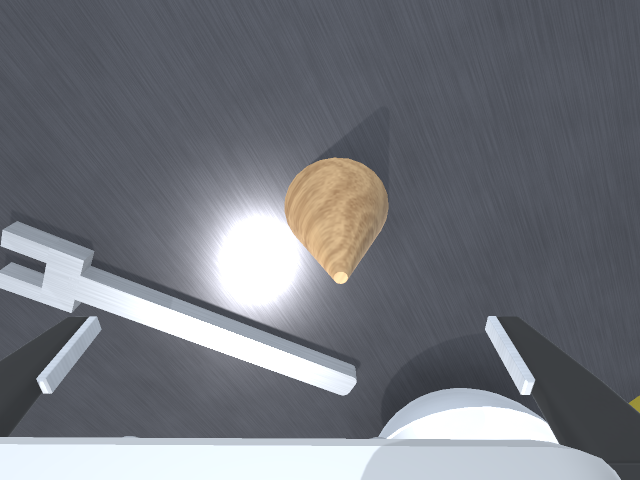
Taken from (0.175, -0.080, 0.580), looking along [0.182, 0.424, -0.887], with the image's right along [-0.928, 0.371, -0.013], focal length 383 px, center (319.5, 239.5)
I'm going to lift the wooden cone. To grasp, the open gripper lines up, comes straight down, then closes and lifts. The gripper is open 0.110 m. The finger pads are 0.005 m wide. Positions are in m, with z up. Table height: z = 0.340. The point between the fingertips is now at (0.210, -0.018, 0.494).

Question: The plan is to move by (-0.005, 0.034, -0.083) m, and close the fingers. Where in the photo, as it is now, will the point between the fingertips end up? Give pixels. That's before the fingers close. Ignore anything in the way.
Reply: (340, 262)

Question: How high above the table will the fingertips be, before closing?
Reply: 0.071 m

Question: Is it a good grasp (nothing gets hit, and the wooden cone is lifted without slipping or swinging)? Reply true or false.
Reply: true
